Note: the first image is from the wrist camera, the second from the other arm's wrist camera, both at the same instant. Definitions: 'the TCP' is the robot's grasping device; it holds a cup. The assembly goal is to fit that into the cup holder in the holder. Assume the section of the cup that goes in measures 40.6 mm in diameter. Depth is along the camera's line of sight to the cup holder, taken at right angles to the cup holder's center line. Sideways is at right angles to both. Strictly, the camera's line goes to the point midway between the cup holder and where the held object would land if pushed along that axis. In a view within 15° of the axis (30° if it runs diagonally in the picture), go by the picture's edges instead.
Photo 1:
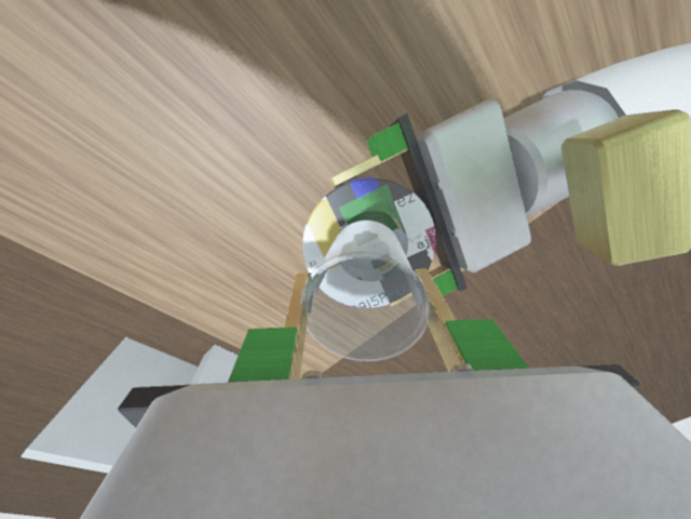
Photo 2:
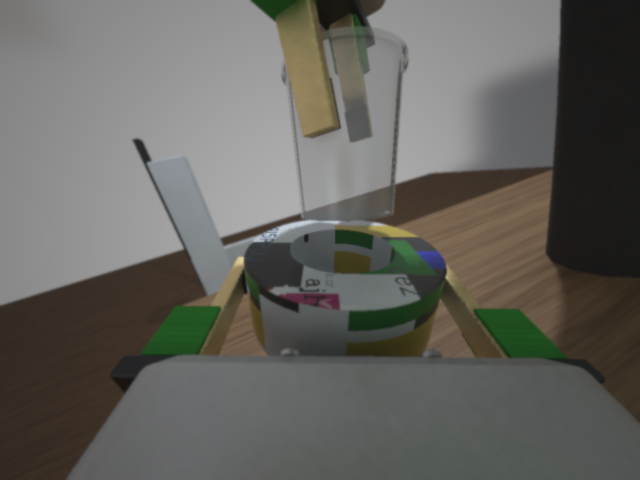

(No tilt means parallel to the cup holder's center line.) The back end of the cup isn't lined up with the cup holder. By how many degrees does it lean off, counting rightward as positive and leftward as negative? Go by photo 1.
-10°
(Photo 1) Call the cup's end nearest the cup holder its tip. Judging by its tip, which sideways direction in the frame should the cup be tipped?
Left
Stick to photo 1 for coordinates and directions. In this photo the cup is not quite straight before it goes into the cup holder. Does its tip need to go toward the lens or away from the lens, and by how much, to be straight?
Away from the lens, 3°
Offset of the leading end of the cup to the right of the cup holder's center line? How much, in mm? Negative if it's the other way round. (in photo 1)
-5.1
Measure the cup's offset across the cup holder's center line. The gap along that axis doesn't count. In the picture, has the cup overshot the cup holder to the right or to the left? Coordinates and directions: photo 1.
It has overshot to the left.
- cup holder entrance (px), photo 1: (372, 247)
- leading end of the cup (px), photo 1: (366, 254)
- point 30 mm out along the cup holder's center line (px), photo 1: (380, 261)
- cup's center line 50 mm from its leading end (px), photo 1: (363, 301)
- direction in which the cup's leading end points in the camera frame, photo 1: [0.10, -0.41, 0.91]
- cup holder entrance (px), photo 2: (341, 246)
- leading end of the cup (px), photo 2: (346, 214)
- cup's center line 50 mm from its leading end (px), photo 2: (343, 92)
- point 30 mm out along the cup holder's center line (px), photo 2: (344, 179)
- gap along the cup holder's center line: 13.7 mm
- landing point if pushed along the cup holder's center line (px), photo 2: (344, 242)
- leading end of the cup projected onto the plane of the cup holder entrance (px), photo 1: (363, 248)
